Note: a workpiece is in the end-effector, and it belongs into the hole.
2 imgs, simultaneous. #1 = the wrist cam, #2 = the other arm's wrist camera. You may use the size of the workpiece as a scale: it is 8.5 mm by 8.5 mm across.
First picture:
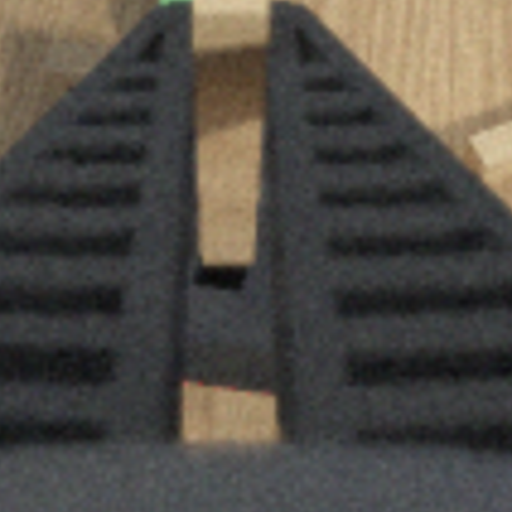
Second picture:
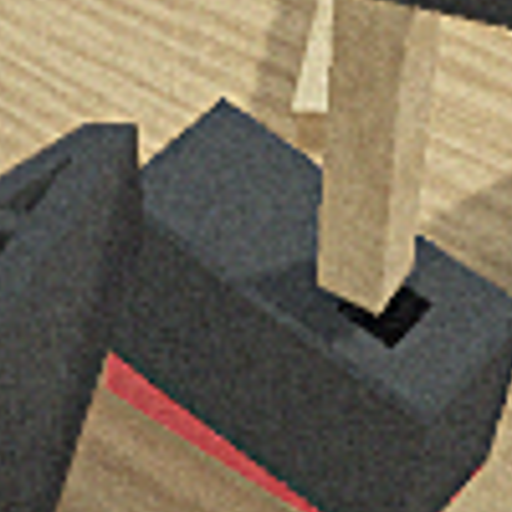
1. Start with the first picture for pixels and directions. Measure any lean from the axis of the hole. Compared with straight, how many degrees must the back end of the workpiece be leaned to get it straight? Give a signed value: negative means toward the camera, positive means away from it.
-3.2°

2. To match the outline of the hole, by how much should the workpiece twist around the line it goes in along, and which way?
Clockwise, 9.0°.

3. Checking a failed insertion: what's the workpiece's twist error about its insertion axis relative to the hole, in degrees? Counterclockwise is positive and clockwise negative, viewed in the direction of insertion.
9.0°

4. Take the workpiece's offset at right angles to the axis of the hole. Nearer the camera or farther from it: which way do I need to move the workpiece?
Nearer the camera.

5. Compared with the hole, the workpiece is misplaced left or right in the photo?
Right

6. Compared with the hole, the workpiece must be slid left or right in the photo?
Left
